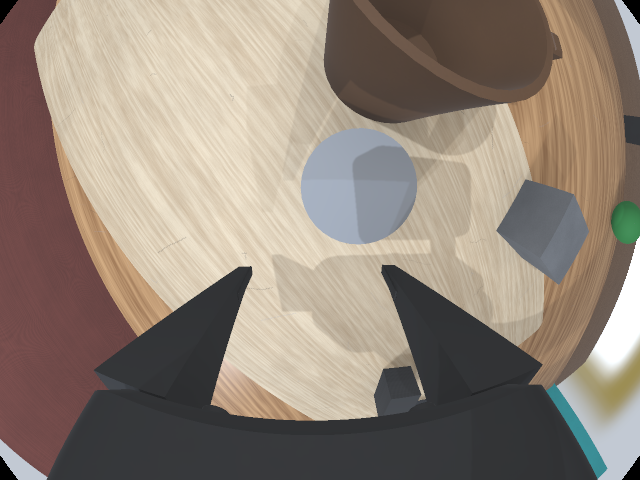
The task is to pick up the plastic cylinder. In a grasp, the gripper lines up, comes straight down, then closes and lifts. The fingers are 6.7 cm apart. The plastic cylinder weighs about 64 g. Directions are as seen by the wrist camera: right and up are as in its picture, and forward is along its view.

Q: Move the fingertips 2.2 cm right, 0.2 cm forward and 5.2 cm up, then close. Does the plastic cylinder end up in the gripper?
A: Yes.

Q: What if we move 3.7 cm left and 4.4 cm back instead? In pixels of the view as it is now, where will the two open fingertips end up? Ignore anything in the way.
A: [139, 278] and [304, 285]

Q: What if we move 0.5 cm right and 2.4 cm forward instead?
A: [271, 265] and [379, 263]
